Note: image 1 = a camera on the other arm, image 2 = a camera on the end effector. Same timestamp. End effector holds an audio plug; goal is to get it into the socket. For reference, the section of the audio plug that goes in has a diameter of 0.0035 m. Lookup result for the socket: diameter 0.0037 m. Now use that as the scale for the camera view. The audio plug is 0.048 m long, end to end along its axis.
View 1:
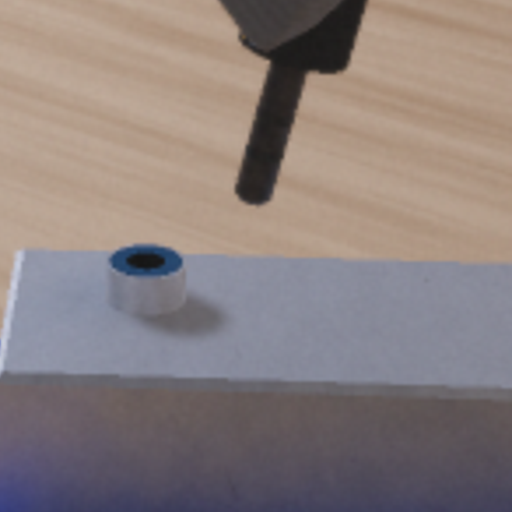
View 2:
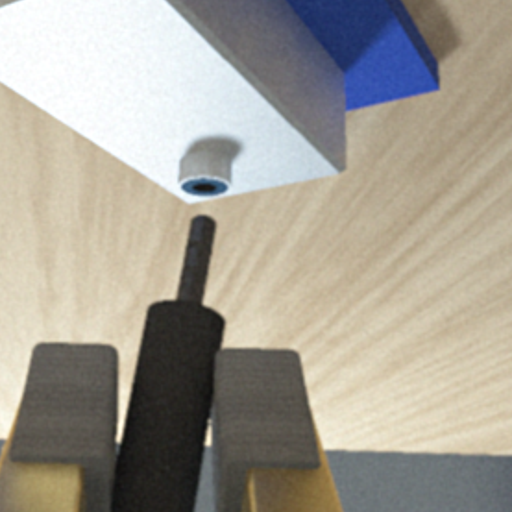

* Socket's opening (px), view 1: (146, 261)
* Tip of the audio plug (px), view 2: (204, 219)

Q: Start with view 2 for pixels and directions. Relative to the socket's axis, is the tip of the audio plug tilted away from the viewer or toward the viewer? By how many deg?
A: Away, 10 degrees

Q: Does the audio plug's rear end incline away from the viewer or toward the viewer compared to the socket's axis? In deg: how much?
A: Toward, 10 degrees
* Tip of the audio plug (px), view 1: (251, 199)
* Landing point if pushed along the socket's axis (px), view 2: (205, 155)

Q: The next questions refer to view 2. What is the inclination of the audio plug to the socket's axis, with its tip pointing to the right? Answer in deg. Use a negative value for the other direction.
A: 8

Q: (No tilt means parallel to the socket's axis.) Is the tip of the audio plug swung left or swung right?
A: It's swung right.

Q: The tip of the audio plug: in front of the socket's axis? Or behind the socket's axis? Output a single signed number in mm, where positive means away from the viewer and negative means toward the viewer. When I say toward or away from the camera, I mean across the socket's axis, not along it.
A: -10.9
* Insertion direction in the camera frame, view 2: [0.02, -0.97, 0.23]
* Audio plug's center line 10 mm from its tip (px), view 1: (281, 94)
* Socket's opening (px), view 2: (204, 187)
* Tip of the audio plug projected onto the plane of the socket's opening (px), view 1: (246, 290)
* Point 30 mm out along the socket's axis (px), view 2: (200, 394)
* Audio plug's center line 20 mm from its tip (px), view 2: (177, 362)

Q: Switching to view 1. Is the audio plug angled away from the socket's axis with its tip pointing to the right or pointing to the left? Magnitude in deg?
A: Left, 12 degrees
